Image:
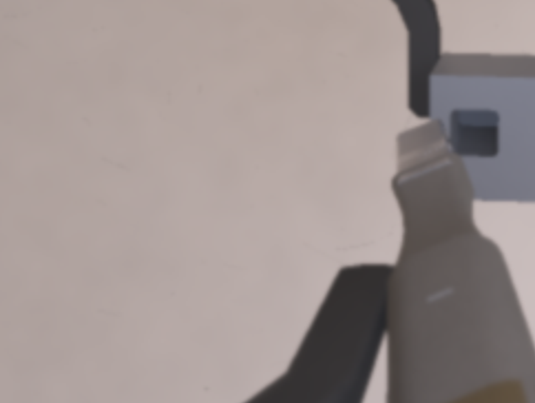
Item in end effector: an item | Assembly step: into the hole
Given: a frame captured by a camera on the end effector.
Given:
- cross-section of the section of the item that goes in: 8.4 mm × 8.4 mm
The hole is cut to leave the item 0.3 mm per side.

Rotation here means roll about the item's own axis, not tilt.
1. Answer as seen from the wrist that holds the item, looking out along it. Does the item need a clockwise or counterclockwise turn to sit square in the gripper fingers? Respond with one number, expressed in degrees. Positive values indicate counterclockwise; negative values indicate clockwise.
-21
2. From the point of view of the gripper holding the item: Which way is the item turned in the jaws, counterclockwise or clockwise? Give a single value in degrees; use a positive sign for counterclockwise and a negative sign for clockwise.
21
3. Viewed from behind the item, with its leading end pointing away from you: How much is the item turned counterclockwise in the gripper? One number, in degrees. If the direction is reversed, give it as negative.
21
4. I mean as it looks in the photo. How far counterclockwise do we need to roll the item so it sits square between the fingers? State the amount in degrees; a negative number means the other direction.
-21
